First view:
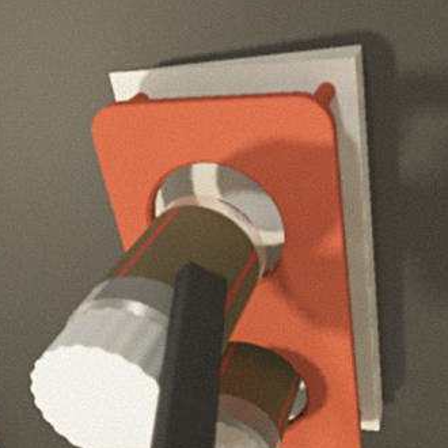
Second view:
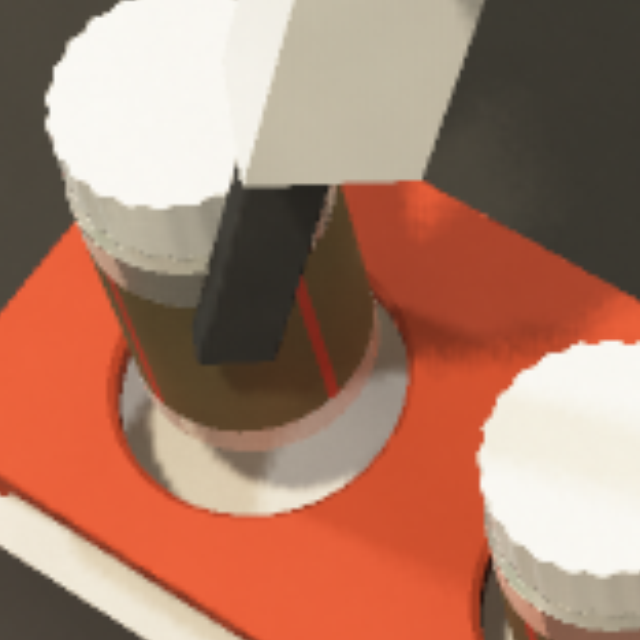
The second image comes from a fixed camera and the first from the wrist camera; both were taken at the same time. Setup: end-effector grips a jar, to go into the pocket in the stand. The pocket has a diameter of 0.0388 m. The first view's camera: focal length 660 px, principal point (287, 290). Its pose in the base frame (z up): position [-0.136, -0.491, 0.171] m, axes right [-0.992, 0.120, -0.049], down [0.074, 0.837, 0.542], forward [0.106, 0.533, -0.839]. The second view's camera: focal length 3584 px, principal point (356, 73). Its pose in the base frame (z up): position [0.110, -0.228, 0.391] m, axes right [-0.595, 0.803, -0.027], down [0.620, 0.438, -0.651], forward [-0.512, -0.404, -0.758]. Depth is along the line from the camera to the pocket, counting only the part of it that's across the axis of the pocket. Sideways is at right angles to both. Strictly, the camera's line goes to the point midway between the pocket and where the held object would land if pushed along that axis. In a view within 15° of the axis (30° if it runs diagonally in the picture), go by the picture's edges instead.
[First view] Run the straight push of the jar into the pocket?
Yes. It's lined up and straight, so push it straight in.
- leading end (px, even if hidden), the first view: (211, 245)
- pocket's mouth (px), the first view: (215, 230)
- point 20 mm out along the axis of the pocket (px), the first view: (189, 268)
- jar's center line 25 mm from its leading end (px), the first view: (176, 297)
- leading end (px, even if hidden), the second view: (261, 347)
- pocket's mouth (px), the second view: (260, 376)
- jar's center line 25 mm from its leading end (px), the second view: (228, 255)
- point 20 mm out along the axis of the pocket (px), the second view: (234, 304)
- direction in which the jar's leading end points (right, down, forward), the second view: [0.14, 0.52, 0.84]
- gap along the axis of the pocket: 7 mm
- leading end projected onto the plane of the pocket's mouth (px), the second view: (269, 372)
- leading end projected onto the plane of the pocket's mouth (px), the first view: (219, 233)
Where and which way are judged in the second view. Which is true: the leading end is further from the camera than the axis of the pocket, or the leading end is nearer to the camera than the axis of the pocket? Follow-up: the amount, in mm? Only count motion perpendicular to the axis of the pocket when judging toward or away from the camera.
0 mm
